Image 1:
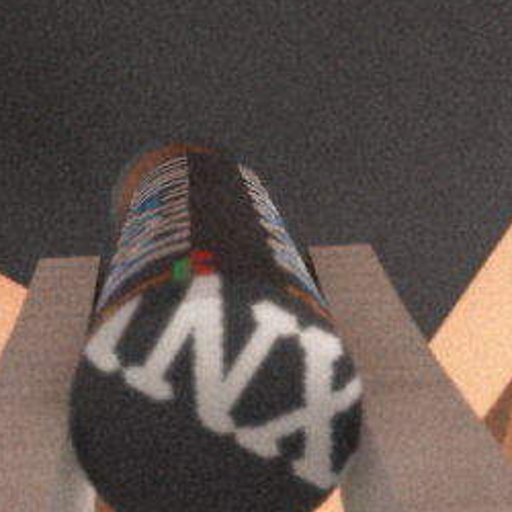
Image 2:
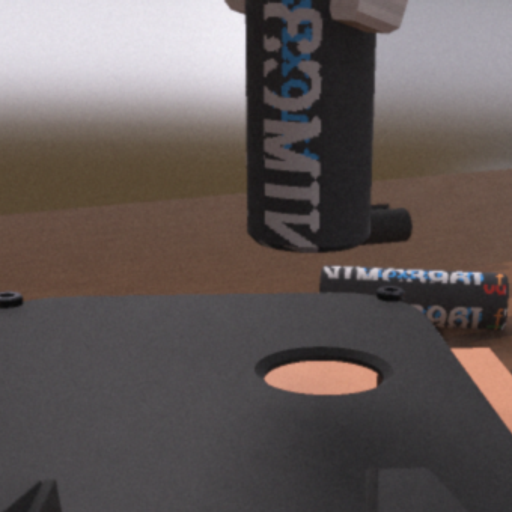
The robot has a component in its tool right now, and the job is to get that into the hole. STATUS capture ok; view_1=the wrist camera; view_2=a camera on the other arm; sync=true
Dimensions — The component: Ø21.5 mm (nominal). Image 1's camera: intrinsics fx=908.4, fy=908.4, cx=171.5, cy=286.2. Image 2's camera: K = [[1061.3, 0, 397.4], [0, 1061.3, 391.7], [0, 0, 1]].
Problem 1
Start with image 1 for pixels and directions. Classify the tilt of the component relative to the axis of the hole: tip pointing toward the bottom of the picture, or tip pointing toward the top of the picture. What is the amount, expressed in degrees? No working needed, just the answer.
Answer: 0.0°
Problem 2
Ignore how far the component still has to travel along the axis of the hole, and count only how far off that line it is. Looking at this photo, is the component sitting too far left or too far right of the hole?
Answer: It's sitting too far right.
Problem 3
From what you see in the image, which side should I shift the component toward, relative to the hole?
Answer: The left
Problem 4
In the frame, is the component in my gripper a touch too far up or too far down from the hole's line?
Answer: up
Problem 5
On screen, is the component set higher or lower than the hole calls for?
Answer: higher
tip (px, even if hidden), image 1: (199, 224)
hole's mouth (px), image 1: (184, 208)
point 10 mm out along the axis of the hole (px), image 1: (184, 220)
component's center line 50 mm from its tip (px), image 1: (208, 334)
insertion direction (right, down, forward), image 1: [0.01, -0.27, 0.96]
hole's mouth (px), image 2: (324, 369)
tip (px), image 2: (308, 239)
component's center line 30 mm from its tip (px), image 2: (310, 62)
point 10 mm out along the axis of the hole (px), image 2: (325, 317)
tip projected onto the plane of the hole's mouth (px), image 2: (307, 368)
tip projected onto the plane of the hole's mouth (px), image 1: (197, 196)
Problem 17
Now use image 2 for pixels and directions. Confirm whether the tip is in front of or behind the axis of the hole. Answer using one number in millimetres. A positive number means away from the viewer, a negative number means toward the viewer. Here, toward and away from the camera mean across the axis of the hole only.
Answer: 0.4
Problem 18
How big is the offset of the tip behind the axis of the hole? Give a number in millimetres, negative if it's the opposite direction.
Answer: 0.4
